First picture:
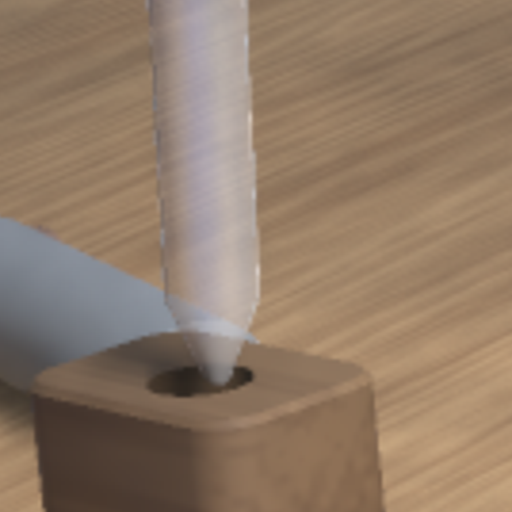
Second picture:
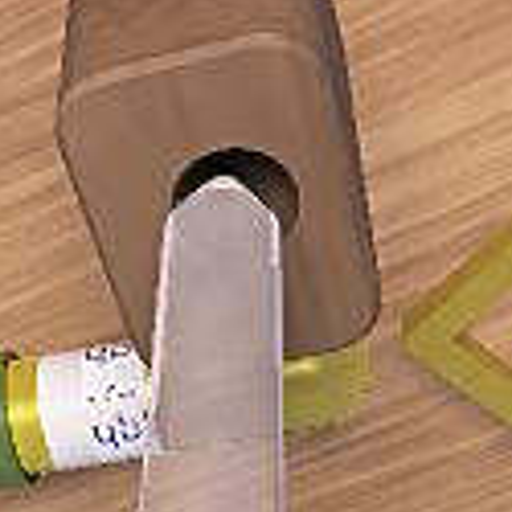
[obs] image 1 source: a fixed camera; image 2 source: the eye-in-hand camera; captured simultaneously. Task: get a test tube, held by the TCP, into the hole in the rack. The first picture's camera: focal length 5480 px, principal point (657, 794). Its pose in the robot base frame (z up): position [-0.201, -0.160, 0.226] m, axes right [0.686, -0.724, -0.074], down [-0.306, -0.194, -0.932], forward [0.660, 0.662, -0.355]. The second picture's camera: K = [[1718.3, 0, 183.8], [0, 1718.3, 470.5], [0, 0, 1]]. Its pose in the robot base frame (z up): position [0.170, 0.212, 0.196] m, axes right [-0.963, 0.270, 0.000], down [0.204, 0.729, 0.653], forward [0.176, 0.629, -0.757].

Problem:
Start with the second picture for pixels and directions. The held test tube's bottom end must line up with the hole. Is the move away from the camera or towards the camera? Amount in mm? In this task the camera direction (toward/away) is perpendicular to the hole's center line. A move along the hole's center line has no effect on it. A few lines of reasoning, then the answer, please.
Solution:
The second picture: leading end at (224, 187), hole at (235, 204)
The first picture: leading end at (216, 380), hole at (200, 380)
Let g be the gap along the axis, d the offset away from the second picture's camera, and s the offset to the right in the second picture
s ≈ -1.0 mm
In the second picture it looks -1.7 mm out along the axis: 0.53 g + 0.85 d = -1.7
In the first picture it looks -0.2 mm out along the axis: 0.96 g + 0.25 d - 0.13 s = -0.2
Solving: g = 0.2 mm, d = -2.1 mm
=> away, 2.1 mm

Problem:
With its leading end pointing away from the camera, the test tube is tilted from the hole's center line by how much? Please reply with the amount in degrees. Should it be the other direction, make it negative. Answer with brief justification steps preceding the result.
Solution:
If it were straight, the test tube would be seen about 31° from end-on
It's seen about 29° from end-on
Its tail end leans 31 - 29 = 2° towards the camera, so its leading end points away from the camera
=> 2

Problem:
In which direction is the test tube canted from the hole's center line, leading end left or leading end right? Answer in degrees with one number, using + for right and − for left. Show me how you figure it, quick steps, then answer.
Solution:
Leading end at (224, 187)
30 mm back along its center line: (217, 366)
If it were straight, that would be at (230, 379)
The difference has a component of 13.0 px left
At about 12.11 px/mm, that's 13.0 / 12.11 = 1.1 mm
Its tail end leans asin(1.1 / 30) = 2° that way, so its leading end points right
=> 2

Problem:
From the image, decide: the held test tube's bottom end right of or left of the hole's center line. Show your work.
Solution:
Leading end at (224, 187), hole at (235, 204)
Gap along the axis ≈ 0.2 mm
Pushed straight in, it lands at (224, 186)
Its miss has a component of 10.4 px left
Scale that way ≈ 10.37 px/mm
Offset = 10.4 / 10.37 = 1.0 mm
=> left
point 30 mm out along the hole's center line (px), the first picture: (172, 122)
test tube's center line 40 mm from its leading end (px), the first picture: (198, 34)
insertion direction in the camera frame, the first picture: [0.07, 0.93, 0.36]
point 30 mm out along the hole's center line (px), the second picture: (243, 396)
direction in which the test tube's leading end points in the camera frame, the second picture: [0.04, -0.62, 0.78]
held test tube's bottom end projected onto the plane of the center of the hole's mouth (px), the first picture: (216, 382)

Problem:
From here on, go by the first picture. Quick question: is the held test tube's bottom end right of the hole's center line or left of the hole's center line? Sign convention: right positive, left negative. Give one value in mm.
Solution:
1.9
